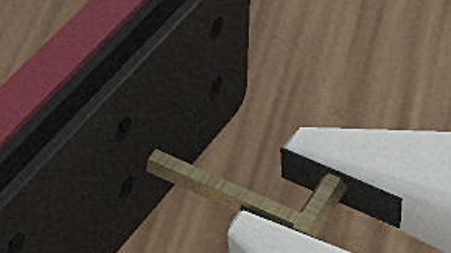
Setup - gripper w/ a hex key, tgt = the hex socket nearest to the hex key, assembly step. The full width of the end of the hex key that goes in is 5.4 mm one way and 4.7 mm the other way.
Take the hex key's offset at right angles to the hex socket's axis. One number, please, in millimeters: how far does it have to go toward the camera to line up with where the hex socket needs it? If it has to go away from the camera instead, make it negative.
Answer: +4.1 mm
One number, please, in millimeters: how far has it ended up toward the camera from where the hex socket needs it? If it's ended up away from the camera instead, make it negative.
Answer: -4.1 mm
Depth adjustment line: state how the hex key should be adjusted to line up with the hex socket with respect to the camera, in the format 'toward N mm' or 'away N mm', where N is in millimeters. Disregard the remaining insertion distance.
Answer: toward 4.1 mm
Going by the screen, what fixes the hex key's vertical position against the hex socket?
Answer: Bring it higher
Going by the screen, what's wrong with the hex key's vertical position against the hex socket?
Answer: It's low
